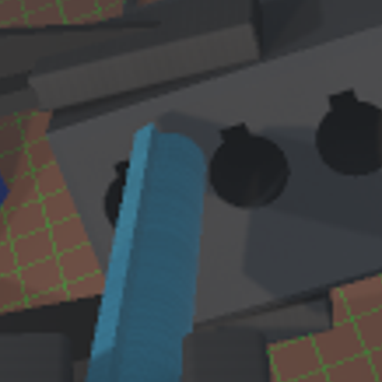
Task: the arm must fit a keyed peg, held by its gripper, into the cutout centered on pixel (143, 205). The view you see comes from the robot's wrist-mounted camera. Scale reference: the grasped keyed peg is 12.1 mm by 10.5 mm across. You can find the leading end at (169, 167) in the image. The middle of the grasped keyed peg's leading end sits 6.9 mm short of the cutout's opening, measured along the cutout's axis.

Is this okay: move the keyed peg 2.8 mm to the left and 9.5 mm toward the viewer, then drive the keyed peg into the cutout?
No. That move goes the wrong way. Twist the keyed peg 10° clockwise, as seen from its back end. Move the keyed peg 2.8 mm to the left and 9.5 mm away from the viewer. Then slide it straight in.

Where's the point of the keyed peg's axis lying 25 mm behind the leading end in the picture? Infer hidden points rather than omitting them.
(159, 239)

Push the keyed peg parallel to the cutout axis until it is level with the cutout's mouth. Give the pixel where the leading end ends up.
(171, 149)

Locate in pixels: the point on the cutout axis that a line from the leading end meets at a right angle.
(140, 224)
